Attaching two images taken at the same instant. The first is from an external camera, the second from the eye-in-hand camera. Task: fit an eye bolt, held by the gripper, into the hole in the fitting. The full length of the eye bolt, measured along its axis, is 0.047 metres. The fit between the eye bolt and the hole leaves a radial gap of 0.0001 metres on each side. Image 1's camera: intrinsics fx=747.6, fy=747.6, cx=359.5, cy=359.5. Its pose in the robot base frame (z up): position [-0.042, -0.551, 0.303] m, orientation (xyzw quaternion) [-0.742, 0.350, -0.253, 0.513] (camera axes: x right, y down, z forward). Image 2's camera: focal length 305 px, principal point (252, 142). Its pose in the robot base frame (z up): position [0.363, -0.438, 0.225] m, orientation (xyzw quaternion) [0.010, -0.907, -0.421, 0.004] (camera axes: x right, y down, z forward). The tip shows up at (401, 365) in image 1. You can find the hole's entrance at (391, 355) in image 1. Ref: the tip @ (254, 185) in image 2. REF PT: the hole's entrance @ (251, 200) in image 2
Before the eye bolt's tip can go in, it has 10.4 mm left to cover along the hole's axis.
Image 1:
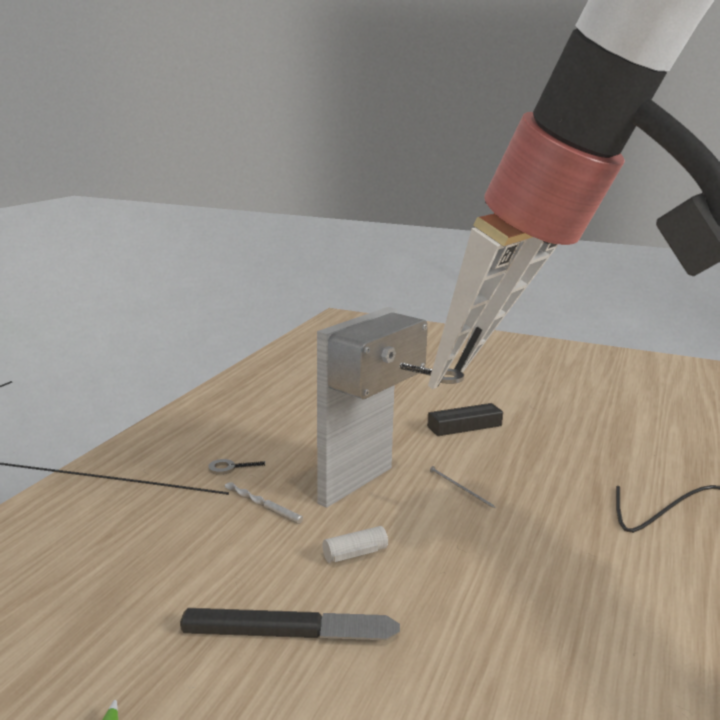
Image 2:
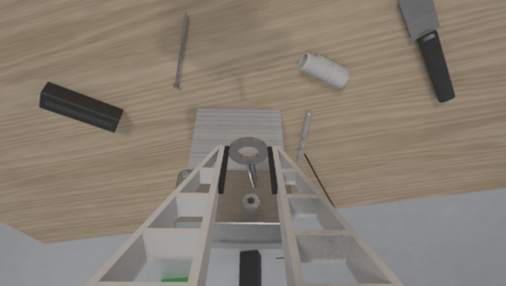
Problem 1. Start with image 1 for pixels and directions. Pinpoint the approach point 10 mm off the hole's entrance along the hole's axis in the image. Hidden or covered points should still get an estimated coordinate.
(402, 358)

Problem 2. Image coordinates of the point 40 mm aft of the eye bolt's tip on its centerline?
(453, 377)

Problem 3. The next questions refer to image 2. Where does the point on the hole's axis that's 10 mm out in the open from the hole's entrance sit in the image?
(251, 192)

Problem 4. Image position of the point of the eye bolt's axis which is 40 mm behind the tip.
(247, 147)

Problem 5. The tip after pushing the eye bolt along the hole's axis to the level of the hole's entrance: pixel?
(254, 194)

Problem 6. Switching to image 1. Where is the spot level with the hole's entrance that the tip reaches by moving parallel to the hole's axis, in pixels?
(389, 362)

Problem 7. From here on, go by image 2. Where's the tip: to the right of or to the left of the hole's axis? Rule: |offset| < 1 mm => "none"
Right

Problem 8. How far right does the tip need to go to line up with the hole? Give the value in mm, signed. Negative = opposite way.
-1.9

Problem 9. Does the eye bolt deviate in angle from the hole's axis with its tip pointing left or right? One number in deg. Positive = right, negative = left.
7

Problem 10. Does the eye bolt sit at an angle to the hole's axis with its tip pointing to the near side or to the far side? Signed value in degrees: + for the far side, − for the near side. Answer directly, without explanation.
1

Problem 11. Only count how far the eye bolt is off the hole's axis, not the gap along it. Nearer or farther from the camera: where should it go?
nearer

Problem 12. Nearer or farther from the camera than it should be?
farther

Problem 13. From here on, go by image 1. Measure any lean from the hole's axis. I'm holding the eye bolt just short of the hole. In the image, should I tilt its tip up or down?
Up

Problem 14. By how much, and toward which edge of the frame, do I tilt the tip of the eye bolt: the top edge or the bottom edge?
3° toward the top edge

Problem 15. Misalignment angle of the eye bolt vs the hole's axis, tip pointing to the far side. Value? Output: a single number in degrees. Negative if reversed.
-6
